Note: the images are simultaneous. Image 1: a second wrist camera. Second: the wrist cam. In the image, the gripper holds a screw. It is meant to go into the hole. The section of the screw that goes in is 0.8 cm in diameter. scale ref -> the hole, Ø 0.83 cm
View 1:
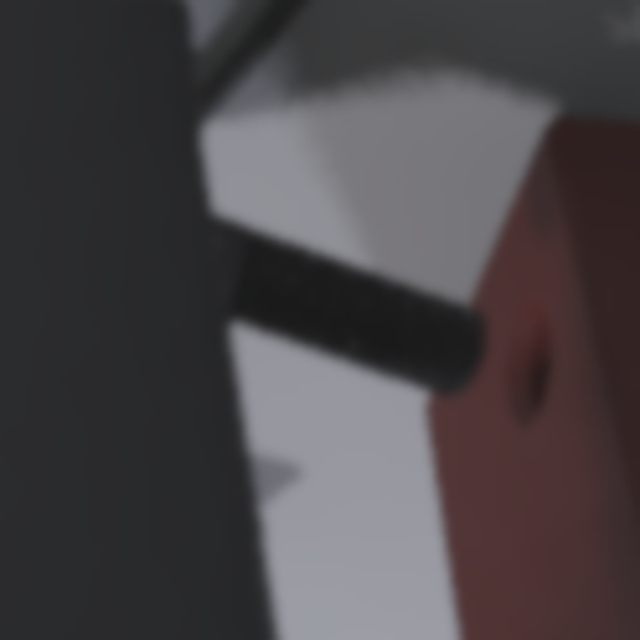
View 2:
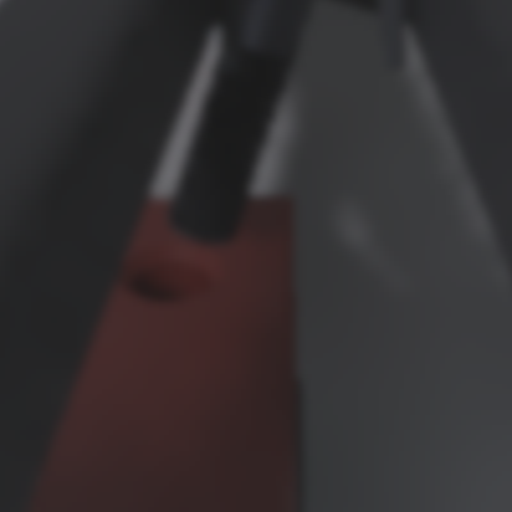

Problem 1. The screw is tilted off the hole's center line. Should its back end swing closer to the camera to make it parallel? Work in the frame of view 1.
no
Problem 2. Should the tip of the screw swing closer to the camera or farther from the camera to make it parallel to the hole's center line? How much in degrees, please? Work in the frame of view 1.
closer, 11.9 deg
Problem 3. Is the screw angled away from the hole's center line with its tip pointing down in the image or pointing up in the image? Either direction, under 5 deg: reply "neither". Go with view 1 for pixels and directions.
down
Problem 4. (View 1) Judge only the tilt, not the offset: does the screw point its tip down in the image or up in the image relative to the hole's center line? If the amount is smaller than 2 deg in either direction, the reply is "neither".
down
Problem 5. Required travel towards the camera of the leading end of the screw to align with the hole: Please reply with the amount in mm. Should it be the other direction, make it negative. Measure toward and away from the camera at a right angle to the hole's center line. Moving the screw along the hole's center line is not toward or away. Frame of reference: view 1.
-4
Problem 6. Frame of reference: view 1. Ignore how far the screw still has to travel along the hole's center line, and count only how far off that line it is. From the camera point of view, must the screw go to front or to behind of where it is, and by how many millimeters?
To behind, 4 mm
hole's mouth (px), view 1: (528, 362)
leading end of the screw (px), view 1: (462, 354)
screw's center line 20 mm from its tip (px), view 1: (243, 275)
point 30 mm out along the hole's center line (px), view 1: (174, 333)
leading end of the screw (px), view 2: (200, 226)
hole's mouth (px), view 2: (170, 271)
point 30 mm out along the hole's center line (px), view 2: (161, 11)
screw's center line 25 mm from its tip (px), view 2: (271, 8)
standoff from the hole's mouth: 7 mm
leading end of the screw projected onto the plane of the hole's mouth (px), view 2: (202, 285)
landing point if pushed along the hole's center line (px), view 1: (547, 361)
